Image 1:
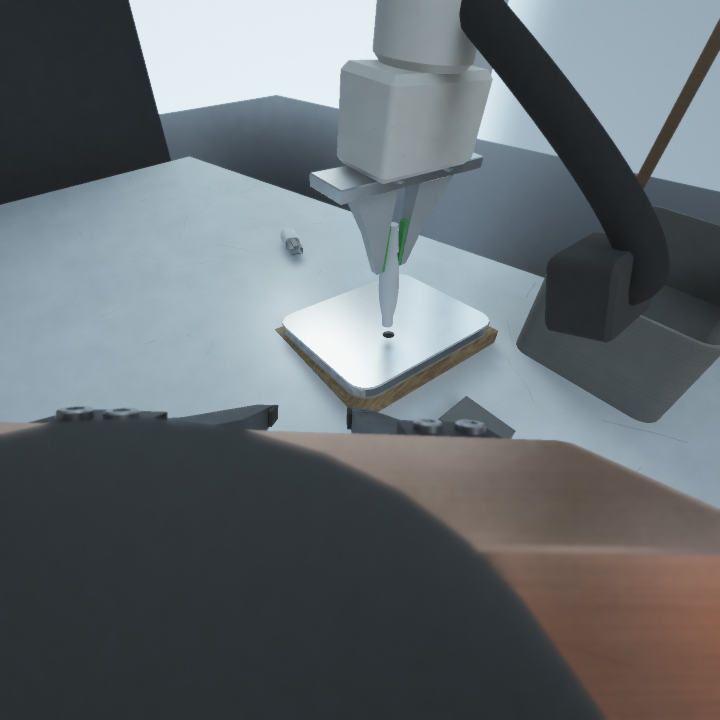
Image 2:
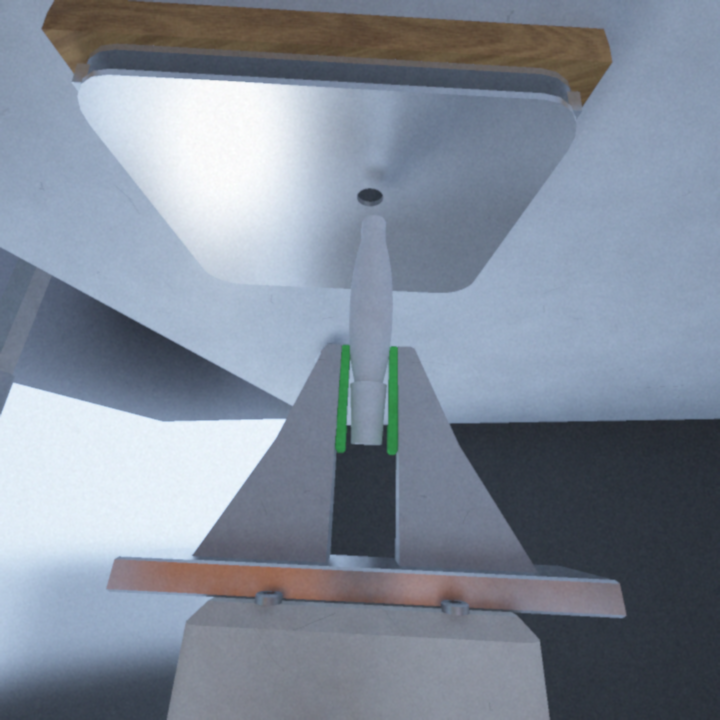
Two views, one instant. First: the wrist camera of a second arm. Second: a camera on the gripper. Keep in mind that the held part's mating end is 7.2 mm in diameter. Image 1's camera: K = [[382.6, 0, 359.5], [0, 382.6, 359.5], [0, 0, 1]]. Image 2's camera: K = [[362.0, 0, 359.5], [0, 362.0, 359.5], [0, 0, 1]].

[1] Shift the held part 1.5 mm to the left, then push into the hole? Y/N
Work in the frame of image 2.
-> Yes. It's already straight, so go ahead.
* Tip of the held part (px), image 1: [387, 324]
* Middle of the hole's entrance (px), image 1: [388, 334]
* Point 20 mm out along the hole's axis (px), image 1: [389, 308]
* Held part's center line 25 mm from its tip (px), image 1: [388, 290]
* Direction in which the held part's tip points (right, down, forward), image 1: [0.01, 0.78, 0.63]
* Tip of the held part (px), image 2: [373, 222]
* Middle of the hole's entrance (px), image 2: [370, 197]
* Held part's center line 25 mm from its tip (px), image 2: [371, 298]
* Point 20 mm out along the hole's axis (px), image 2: [367, 255]
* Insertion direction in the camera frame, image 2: [0.04, -0.97, 0.25]
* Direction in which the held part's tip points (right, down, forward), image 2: [0.04, -0.97, 0.25]
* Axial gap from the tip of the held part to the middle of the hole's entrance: 8.6 mm
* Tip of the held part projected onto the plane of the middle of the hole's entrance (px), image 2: [374, 197]
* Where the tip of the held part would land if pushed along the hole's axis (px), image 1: [386, 335]
